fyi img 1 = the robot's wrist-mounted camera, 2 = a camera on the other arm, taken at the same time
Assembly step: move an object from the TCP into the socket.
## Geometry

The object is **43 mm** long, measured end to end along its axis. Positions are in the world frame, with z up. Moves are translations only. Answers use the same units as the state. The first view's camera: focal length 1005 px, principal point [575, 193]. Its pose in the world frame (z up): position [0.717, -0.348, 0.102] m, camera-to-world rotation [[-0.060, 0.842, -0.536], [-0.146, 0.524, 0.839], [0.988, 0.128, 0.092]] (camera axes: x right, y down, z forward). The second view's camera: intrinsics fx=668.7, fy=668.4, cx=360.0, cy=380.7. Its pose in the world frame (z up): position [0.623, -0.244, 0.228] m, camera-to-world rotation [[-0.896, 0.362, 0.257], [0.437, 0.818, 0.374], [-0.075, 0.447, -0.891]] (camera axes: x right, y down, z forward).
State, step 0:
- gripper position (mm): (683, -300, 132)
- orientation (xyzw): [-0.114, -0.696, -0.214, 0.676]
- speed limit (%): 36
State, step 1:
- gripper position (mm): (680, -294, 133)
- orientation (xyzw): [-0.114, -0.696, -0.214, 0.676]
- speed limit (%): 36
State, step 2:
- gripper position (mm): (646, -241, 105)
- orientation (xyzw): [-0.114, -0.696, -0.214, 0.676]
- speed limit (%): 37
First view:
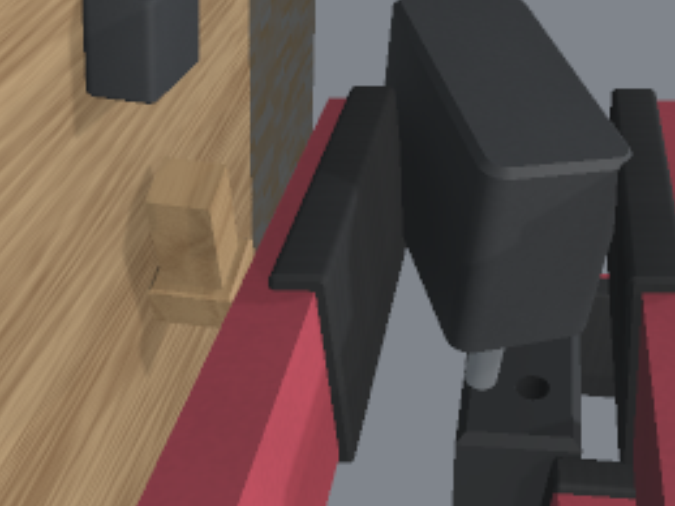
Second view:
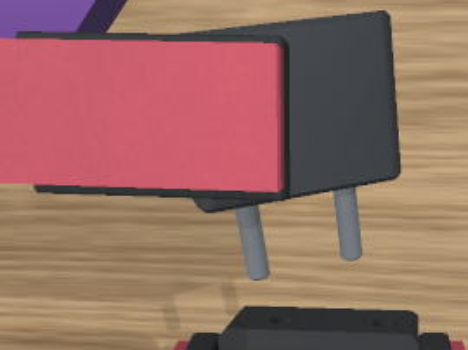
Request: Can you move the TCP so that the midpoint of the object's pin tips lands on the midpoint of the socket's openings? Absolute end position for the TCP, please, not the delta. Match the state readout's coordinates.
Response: (643, -232, 117)
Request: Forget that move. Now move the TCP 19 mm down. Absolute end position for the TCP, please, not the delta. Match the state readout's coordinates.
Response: (646, -241, 86)
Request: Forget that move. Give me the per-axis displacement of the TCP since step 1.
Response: (-34, 53, -28)
